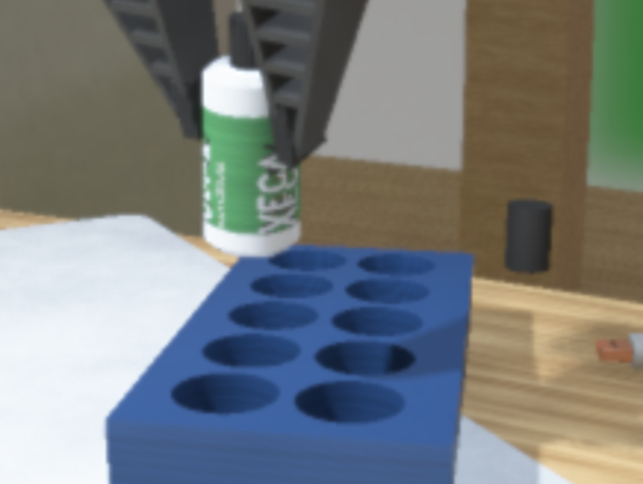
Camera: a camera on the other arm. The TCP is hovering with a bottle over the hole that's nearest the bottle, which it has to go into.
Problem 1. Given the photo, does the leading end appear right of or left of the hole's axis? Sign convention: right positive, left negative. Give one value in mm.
7.4

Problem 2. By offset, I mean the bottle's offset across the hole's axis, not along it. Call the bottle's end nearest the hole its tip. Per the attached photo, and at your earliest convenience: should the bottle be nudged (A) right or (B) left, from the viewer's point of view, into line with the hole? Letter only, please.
B

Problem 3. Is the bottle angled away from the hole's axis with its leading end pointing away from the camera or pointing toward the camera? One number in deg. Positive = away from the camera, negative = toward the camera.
10

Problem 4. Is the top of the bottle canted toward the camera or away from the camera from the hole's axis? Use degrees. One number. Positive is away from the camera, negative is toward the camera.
-10

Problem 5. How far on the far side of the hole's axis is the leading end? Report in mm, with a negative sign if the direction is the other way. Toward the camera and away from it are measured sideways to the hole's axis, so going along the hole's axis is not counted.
-0.6

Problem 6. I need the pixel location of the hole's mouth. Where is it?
[225, 392]

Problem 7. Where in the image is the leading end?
[251, 240]

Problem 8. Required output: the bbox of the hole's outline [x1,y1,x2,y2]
[170, 372, 279, 414]

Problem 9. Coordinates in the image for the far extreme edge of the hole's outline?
[225, 372]

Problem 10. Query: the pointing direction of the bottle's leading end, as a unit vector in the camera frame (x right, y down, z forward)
[-0.01, 0.88, 0.47]

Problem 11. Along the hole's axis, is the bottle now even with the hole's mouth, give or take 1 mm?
no

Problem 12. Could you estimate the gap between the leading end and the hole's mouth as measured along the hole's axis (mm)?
41.0 mm

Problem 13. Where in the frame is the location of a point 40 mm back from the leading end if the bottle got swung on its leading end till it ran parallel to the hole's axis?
[250, 81]
